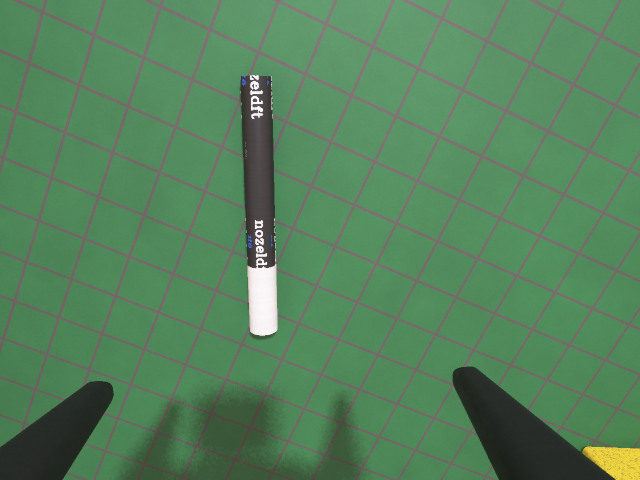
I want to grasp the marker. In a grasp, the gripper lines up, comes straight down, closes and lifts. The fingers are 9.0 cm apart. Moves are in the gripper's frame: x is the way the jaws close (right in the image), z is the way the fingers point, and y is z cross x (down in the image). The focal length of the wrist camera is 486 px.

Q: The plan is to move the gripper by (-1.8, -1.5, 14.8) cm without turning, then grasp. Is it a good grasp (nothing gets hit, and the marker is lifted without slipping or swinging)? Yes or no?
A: Yes

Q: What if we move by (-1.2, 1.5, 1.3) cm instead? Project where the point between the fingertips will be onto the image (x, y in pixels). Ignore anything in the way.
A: (247, 406)

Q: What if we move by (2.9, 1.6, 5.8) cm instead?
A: (369, 334)
